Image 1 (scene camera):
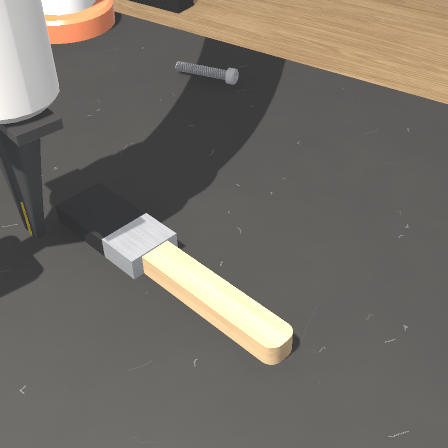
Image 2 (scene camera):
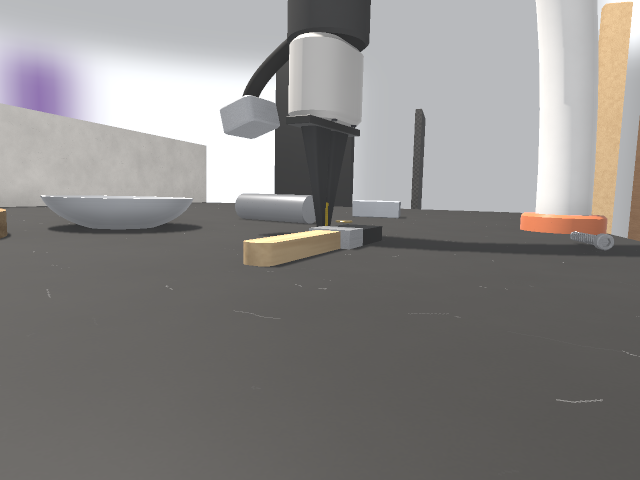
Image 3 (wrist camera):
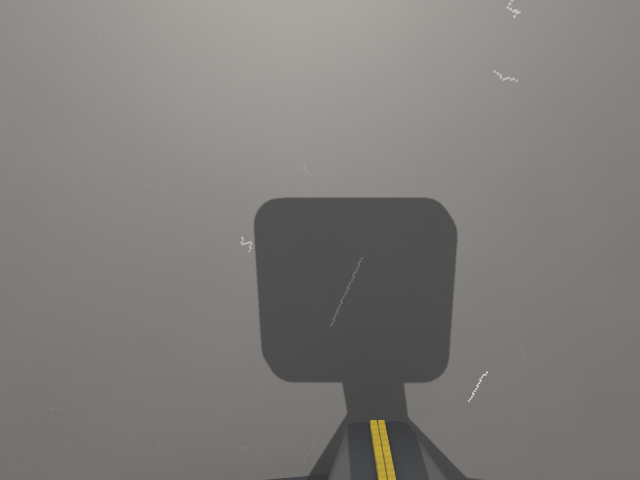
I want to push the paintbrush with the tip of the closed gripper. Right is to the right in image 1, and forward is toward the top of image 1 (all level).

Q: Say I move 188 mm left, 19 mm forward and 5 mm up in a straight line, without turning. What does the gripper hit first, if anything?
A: The solid steel rod
